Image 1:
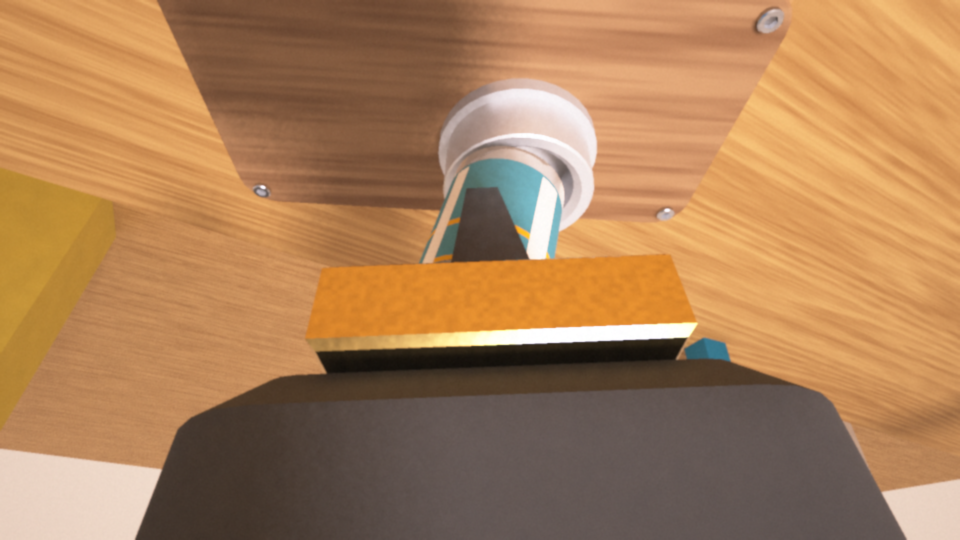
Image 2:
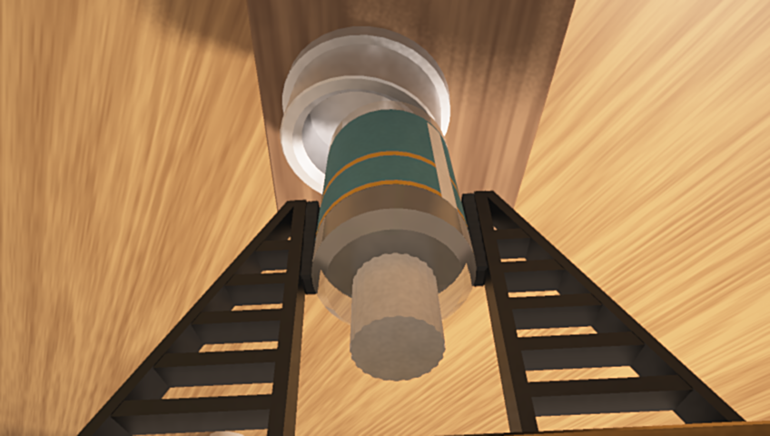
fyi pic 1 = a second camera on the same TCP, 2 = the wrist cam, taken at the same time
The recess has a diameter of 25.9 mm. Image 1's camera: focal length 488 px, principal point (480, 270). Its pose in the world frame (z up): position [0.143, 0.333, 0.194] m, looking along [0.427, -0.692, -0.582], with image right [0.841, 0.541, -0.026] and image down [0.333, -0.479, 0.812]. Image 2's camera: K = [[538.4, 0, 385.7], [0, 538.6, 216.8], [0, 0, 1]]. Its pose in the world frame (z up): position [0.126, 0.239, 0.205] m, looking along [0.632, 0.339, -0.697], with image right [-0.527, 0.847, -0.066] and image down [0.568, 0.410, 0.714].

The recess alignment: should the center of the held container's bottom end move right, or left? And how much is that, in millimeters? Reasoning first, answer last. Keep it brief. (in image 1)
Leading end at (509, 187), recess at (517, 195)
Gap along the axis ≈ 3.9 mm
Pushed straight in, it lands at (509, 175)
Its miss has a component of 8.1 px left
Scale that way ≈ 4.4 px/mm
Offset = 8.1 / 4.4 = 1.8 mm
Answer: Right, 1.8 mm
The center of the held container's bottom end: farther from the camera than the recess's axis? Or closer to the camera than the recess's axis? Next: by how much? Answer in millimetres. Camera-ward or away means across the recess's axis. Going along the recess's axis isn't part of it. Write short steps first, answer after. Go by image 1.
Image 1: leading end at (509, 187), recess at (517, 195)
Image 2: leading end at (387, 151), recess at (360, 148)
Let g be the gap along the axis, d the offset away from image 1's camera, and s the offset to the right in image 1
s ≈ -1.8 mm
In image 1 it looks -1.7 mm out along the axis: 0.72 g + 0.7 d + 0.01 s = -1.7
In image 2 it looks 5.7 mm across the axis (right is positive): -0.97 d + 0.24 s = 5.7
Solving: g = 3.8 mm, d = -6.3 mm
Answer: Closer, 6.3 mm
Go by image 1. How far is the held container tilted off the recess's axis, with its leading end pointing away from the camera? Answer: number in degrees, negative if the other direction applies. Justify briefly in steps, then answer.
If it were straight, the held container would be seen about 45° from end-on
It's seen about 40° from end-on
Its back end leans 45 - 40 = 5° closer to the camera, so its leading end points farther from the camera
Answer: 5
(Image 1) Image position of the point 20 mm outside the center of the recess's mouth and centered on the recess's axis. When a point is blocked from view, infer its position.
(519, 264)
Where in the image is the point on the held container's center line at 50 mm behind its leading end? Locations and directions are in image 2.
(396, 331)
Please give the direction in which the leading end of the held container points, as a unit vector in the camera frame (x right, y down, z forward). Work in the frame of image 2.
[-0.02, -0.57, 0.82]
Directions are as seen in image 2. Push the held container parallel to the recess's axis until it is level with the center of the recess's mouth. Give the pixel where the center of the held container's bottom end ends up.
(389, 140)
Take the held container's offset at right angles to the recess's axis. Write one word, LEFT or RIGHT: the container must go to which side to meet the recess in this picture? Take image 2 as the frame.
LEFT
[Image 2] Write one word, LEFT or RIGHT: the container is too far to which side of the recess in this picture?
RIGHT
